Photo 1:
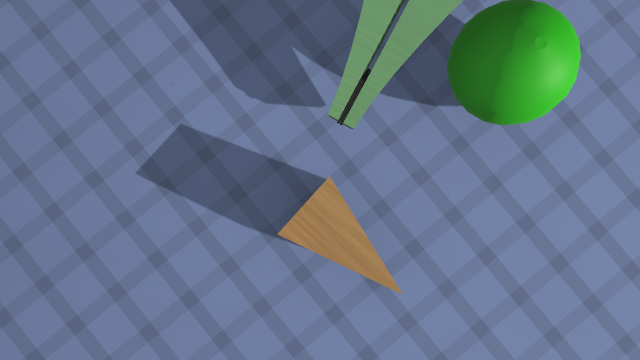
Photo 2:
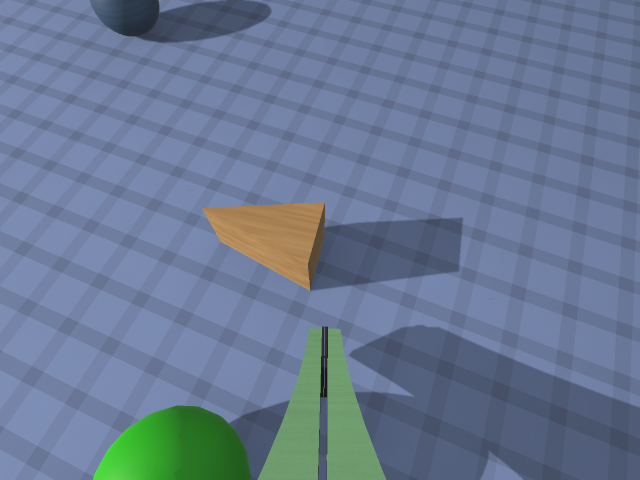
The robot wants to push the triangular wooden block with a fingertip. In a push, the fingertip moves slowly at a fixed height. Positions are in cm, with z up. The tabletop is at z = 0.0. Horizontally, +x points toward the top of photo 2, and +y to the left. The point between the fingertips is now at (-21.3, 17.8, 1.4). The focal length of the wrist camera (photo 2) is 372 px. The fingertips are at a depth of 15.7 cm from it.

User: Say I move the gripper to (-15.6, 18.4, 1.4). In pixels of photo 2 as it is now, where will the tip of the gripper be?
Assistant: (311, 223)

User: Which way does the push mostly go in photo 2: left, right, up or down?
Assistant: up

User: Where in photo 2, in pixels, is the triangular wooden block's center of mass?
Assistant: (281, 241)

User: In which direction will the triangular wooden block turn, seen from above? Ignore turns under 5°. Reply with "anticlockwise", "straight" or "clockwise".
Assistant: anticlockwise

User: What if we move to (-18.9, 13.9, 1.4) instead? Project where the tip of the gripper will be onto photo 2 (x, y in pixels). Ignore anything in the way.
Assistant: (411, 287)

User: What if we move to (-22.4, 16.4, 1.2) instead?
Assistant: (357, 369)

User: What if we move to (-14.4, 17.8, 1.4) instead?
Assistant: (323, 202)

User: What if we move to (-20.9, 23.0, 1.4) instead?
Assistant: (204, 331)

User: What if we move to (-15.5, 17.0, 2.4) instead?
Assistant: (340, 210)
